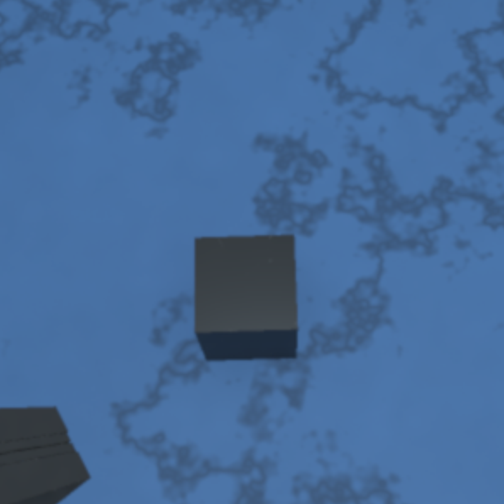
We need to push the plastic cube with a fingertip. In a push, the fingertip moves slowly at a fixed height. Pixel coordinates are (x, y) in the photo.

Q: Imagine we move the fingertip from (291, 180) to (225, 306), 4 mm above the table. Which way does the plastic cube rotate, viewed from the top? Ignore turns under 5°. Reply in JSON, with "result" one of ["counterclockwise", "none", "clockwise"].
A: {"result": "counterclockwise"}

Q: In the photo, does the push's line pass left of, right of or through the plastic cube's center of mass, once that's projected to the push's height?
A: Left of it

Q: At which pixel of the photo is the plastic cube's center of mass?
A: (248, 300)
